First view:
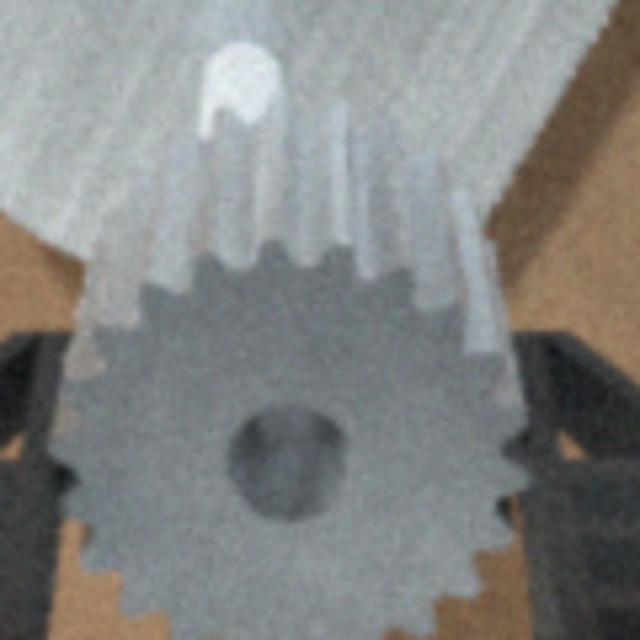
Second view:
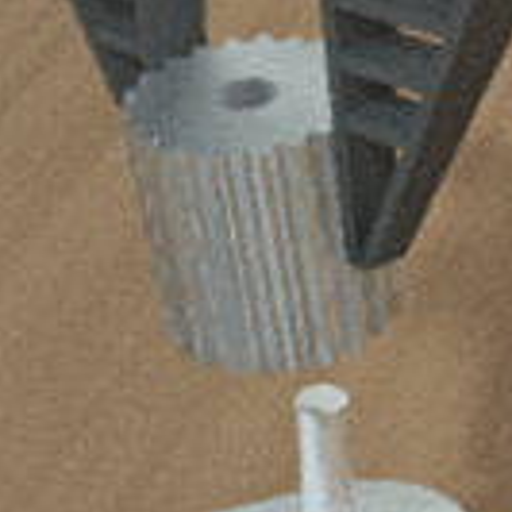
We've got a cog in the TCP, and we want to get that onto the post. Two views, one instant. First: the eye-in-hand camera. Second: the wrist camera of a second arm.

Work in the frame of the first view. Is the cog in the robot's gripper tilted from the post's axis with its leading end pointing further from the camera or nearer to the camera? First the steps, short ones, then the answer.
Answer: If it were straight, the cog would be seen about 27° from end-on
It's seen about 22° from end-on
Its back end leans 27 - 22 = 5° nearer to the camera, so its leading end points further from the camera
So: Further

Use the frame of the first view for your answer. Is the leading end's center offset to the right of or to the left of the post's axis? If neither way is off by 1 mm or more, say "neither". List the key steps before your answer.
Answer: Leading end at [292, 288], post at [234, 228]
Gap along the axis ≈ 8.8 mm
Pushed straight on, it lands at [292, 221]
Its miss has a component of 57.8 px to the right
Scale that way ≈ 16.61 px/mm
Offset = 57.8 / 16.61 = 3.5 mm
So: Right
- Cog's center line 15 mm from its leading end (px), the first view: [290, 395]
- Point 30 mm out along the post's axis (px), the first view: [221, 492]
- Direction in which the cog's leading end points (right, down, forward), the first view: [0.01, -0.35, 0.94]
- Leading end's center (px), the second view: [284, 309]
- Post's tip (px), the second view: [320, 396]
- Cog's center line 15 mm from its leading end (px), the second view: [260, 173]
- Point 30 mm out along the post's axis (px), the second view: [295, 112]
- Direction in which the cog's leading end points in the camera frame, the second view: [0.08, 0.78, 0.62]
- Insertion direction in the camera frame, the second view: [0.02, 0.83, 0.56]
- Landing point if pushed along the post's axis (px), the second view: [292, 387]
